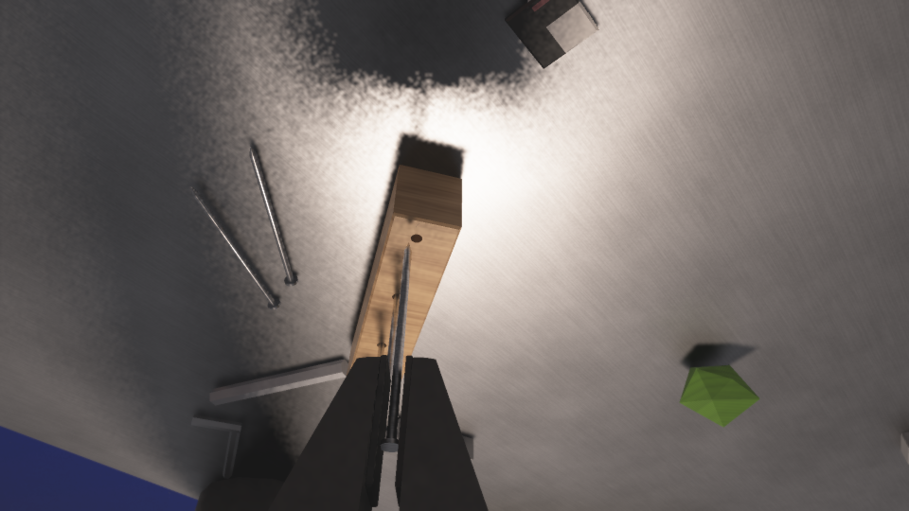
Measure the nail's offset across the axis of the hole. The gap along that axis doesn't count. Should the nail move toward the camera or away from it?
away

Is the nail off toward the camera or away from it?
toward

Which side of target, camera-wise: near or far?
Near.

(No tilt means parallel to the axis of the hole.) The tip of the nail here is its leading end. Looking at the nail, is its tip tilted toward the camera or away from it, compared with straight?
toward

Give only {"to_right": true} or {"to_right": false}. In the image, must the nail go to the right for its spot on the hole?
{"to_right": true}

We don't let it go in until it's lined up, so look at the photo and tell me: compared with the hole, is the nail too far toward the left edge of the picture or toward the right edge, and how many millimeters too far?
Toward the left edge, 2 mm

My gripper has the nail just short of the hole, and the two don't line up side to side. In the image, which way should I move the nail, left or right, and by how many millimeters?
Right, 2 mm
